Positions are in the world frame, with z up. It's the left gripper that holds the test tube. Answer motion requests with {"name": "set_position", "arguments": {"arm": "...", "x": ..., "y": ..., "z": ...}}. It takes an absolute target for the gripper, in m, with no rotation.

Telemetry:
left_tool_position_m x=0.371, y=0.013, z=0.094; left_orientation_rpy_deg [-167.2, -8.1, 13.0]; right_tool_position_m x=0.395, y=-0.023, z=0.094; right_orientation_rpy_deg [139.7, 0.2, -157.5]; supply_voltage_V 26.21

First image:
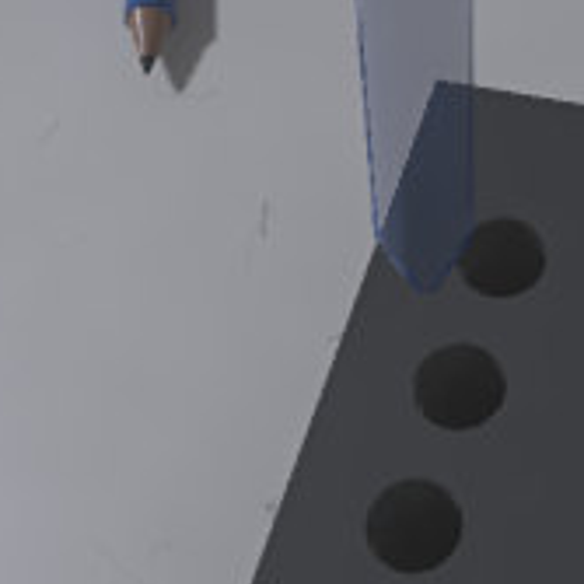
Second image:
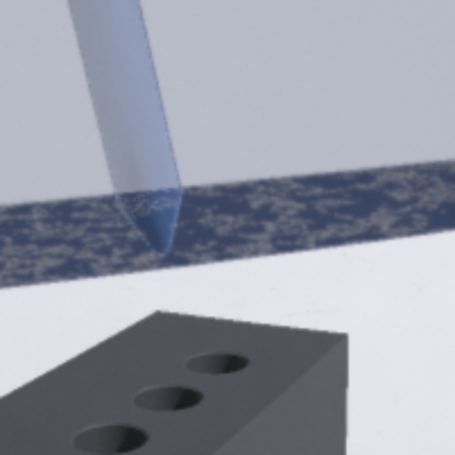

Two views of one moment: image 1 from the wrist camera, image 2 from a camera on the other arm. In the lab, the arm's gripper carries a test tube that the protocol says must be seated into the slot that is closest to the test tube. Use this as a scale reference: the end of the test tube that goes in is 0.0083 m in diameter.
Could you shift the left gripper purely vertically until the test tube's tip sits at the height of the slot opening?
{"name": "set_position", "arguments": {"arm": "left", "x": 0.371, "y": 0.013, "z": 0.073}}

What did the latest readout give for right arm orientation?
[139.7, 0.2, -157.5]

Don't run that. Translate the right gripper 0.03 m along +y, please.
{"name": "set_position", "arguments": {"arm": "right", "x": 0.395, "y": 0.007, "z": 0.094}}
